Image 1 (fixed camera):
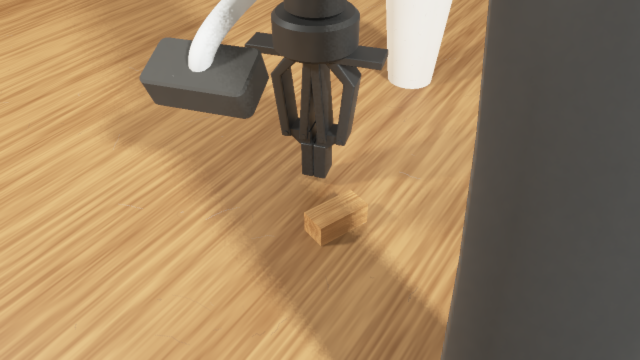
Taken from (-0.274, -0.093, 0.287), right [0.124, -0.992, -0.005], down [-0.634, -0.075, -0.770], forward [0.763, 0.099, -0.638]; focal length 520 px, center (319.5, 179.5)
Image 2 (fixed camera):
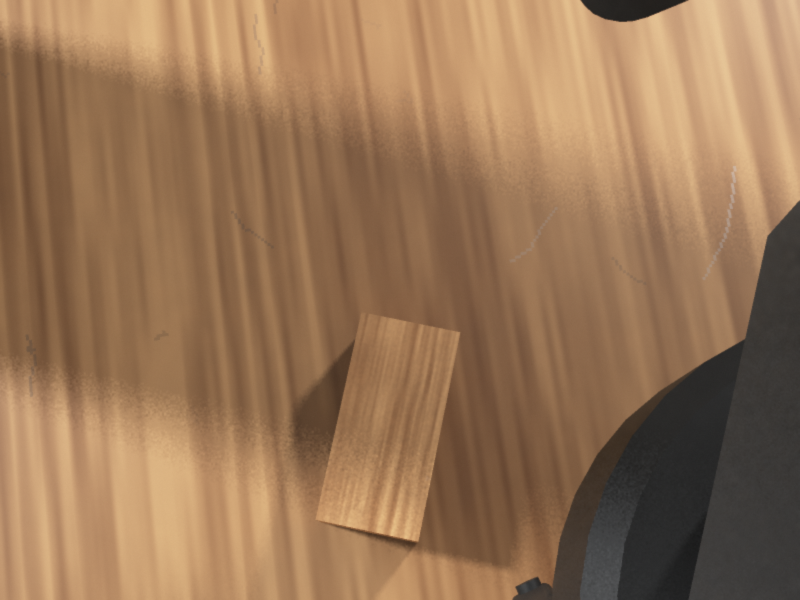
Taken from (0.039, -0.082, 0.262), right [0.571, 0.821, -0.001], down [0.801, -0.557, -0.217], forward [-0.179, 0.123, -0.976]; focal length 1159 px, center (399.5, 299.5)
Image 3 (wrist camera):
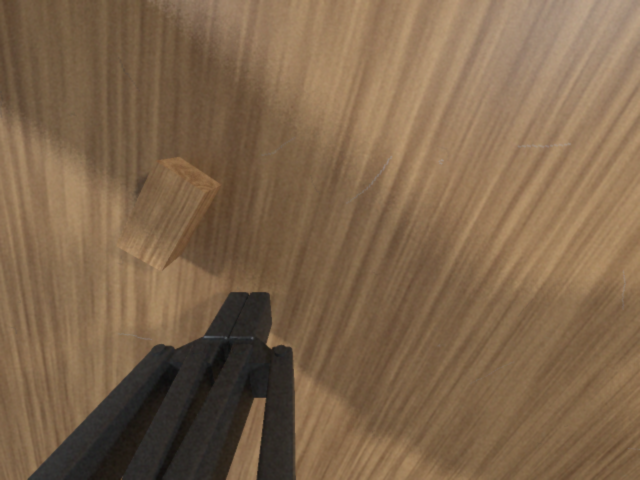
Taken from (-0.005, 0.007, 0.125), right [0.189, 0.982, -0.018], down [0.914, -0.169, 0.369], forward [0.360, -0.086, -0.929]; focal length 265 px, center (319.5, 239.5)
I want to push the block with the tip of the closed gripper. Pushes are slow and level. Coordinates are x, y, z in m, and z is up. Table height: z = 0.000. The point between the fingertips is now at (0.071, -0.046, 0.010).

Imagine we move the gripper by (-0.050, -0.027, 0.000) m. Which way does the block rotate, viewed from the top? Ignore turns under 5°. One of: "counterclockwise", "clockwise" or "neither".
clockwise
